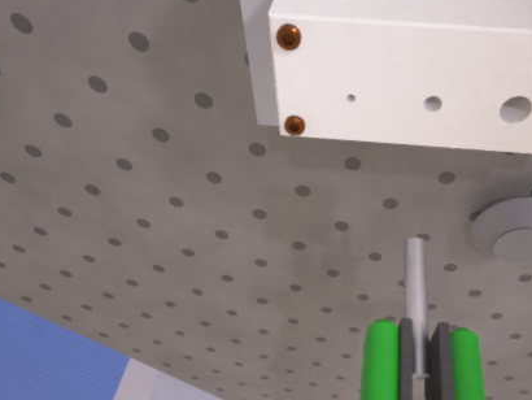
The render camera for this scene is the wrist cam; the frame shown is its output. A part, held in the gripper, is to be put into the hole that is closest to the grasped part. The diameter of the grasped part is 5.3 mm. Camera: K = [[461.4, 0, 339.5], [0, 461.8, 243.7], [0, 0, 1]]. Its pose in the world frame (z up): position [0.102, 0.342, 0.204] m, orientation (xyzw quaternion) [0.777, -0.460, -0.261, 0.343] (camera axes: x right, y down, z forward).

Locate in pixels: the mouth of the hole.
(432, 104)
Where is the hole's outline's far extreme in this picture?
(432, 112)
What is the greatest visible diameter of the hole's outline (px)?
19
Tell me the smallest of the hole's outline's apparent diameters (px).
16
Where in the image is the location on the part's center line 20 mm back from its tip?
(416, 322)
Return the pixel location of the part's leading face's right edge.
(425, 241)
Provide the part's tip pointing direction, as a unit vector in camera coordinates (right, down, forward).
[0.04, -0.91, 0.40]
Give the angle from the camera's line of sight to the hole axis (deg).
34
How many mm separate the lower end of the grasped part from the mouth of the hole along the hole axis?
50 mm
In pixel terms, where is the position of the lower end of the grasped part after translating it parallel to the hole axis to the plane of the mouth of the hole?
(412, 118)
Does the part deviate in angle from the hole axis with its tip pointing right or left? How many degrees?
0°
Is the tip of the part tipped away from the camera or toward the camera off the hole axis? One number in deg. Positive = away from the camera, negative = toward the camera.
-16
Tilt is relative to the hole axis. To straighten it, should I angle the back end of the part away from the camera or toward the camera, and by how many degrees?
Toward the camera, 16 degrees
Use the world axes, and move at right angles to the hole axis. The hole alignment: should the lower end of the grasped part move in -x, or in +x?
+x
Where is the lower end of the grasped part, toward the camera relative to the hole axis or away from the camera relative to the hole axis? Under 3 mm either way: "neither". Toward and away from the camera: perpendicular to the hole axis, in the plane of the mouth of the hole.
away
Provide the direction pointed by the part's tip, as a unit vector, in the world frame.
[0.22, 0.16, -0.96]
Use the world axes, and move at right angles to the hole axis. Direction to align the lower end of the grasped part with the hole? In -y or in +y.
-y
